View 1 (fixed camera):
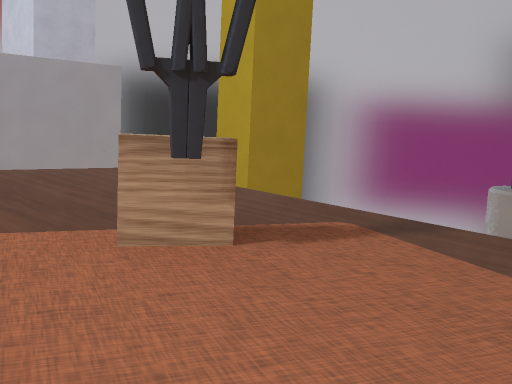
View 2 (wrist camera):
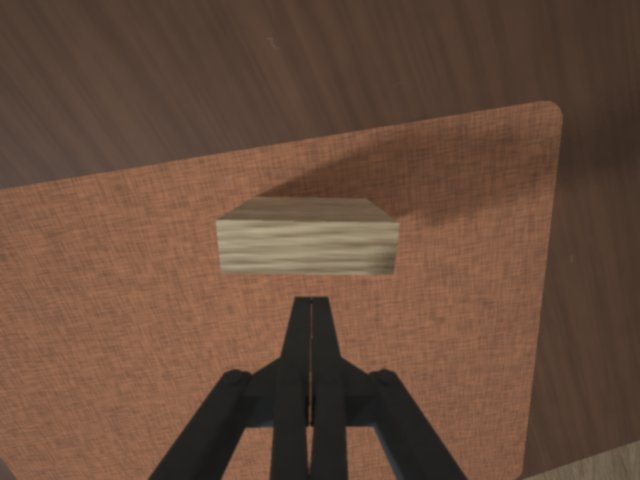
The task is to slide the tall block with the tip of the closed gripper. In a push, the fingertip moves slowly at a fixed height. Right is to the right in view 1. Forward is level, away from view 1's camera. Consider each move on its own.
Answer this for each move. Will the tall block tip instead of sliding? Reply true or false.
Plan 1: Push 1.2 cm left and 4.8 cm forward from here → true
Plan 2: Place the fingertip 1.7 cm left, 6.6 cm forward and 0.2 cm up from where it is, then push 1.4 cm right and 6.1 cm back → true
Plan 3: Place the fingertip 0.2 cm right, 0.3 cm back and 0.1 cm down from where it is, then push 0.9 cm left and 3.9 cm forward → true
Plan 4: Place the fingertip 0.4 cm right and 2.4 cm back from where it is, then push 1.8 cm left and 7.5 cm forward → true
